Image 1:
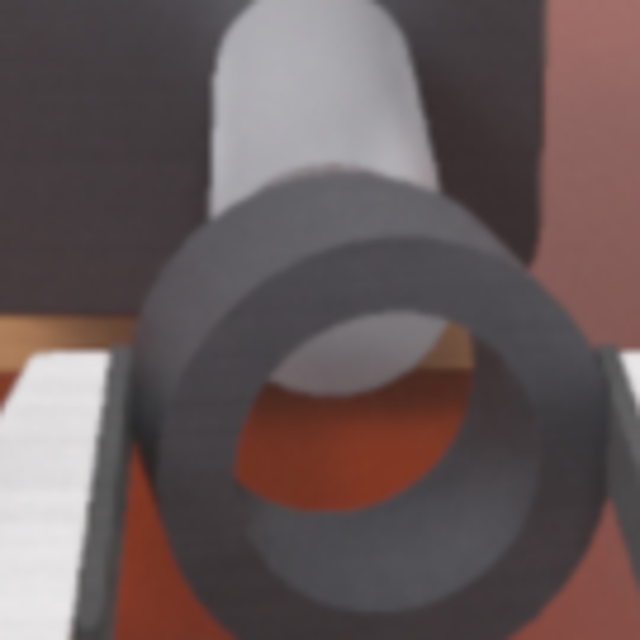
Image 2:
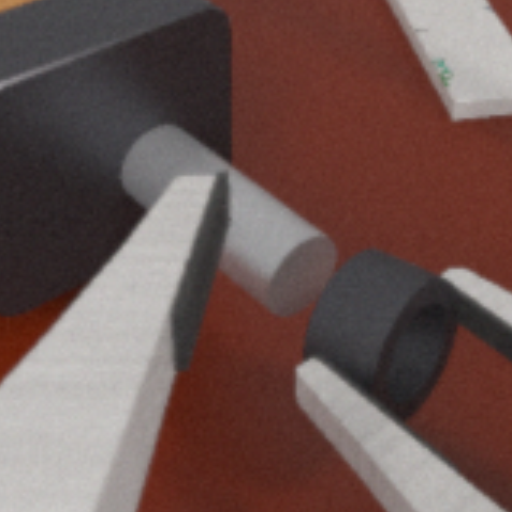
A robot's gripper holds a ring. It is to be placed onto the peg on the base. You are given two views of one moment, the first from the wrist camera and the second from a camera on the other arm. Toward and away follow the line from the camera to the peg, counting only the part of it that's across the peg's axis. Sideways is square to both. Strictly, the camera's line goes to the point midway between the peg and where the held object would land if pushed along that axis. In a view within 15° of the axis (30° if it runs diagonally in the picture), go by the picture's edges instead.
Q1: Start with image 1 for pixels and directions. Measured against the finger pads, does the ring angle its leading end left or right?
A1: Left
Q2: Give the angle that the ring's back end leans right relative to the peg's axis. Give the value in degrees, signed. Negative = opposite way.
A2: 10
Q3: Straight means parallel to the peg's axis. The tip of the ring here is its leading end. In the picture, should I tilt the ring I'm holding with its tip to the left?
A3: No
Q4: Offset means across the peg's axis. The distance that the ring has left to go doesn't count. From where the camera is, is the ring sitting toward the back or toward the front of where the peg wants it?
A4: back
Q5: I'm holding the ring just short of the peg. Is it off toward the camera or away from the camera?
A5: It's off away from the camera.
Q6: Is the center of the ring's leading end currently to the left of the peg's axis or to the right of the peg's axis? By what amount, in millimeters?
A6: Left, 0.3 mm
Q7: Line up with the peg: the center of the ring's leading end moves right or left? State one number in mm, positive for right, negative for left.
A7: 0.3
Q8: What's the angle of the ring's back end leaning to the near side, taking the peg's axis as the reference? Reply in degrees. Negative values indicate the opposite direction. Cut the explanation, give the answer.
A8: 4
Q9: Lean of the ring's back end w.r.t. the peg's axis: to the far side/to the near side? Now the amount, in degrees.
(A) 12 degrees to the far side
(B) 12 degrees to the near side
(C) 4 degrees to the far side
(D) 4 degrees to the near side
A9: D
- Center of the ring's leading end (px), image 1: x=335, y=377
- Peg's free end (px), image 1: x=332, y=280
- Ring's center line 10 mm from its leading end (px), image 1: x=374, y=440
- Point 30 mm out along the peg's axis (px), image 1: x=352, y=512
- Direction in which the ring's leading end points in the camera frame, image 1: [-0.15, -0.19, 0.97]
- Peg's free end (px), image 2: x=302, y=276
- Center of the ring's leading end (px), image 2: x=348, y=319
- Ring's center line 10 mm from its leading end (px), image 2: x=399, y=344
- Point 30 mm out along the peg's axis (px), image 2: x=432, y=378
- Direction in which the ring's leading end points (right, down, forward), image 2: [-0.81, -0.25, 0.54]
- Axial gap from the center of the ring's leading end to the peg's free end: 11.6 mm
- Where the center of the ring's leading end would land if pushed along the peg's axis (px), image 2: x=301, y=282
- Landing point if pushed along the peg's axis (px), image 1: x=328, y=298
